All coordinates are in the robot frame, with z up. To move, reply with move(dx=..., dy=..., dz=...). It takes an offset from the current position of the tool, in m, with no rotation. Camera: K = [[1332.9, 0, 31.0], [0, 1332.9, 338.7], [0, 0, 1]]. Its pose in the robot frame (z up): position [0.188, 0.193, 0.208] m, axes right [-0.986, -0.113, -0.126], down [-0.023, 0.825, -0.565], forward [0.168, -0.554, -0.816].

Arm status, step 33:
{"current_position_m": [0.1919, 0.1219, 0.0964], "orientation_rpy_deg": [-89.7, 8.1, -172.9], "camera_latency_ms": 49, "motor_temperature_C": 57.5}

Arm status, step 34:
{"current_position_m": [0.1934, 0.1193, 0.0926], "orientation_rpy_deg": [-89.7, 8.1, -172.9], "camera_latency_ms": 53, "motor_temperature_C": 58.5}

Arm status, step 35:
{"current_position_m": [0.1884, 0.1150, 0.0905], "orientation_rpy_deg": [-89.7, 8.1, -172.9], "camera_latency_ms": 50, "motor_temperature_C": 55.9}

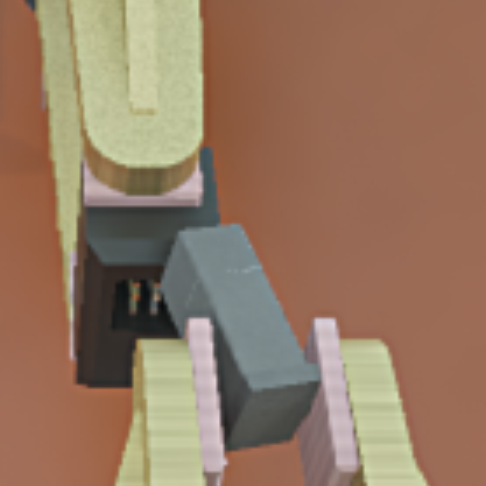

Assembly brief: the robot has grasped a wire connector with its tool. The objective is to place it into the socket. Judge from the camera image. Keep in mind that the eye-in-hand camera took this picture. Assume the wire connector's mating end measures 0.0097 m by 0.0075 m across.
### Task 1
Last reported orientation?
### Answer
[-89.7, 8.1, -172.9]
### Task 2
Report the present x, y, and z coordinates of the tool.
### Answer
[0.1884, 0.1150, 0.0905]
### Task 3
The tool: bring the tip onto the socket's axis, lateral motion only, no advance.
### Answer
move(dx=0.0062, dy=0.0007, dz=-0.0105)
